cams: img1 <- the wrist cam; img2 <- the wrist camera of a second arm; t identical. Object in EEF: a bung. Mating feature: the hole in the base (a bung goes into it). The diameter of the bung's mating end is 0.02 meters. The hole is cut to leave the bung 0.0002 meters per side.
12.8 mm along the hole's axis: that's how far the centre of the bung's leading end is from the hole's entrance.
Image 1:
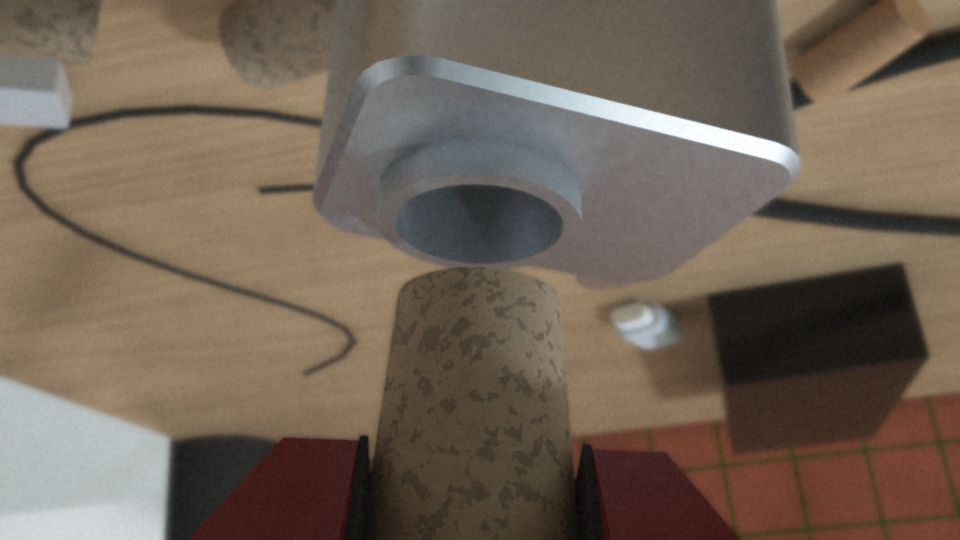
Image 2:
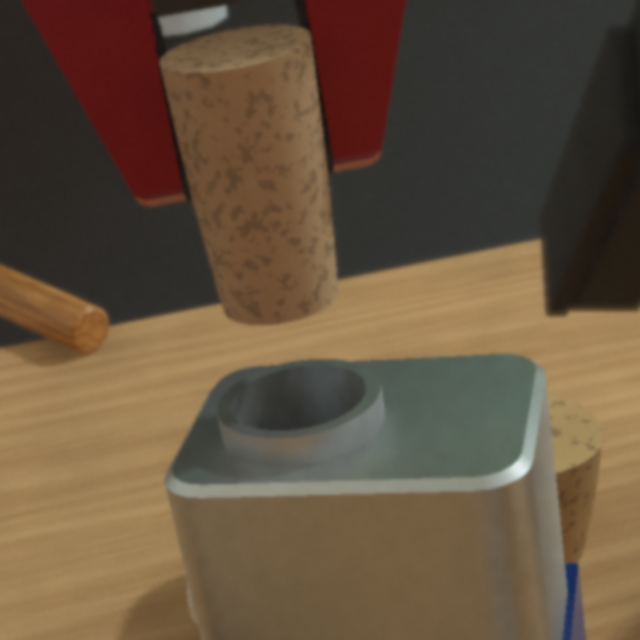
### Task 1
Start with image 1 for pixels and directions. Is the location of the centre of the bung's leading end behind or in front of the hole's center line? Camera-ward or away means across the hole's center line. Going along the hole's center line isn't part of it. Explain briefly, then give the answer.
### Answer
Image 1: tip at (478, 301), hole at (479, 227)
Image 2: tip at (280, 299), hole at (298, 396)
Let g be the gap along the axis, d the offset away from image 1's camera, and s the offset to the right in image 1
s ≈ 0.2 mm
In image 1 it looks 7.9 mm out along the axis: 0.88 g + 0.47 d = 7.9
In image 2 it looks 14.8 mm out along the axis: 0.89 g - 0.45 d + 0.02 s = 14.8
Solving: g = 12.9 mm, d = -7.4 mm
=> In front
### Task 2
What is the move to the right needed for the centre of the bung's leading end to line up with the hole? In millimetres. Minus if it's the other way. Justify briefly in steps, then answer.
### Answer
Tip at (478, 301), hole at (479, 227)
Gap along the axis ≈ 12.8 mm
Pushed straight in, it lands at (482, 197)
Its miss has a component of 2.0 px to the right
Scale that way ≈ 8.51 px/mm
Offset = 2.0 / 8.51 = 0.2 mm
=> -0.2
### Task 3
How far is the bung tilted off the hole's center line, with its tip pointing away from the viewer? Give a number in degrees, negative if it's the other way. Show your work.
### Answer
Tip at (478, 301)
20 mm back along its center line: (472, 489)
If it were straight, that would be at (472, 489)
The difference has a component of 0.1 px away from the viewer
At about 1.95 px/mm, that's 0.1 / 1.95 = 0.1 mm
Its tail end leans asin(0.1 / 20) = 0° that way
=> 0
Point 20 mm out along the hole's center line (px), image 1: (473, 386)
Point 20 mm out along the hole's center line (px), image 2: (276, 274)
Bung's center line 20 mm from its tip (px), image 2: (257, 173)
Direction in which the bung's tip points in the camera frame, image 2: [0.17, 0.87, 0.46]
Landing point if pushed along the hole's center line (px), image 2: (294, 375)
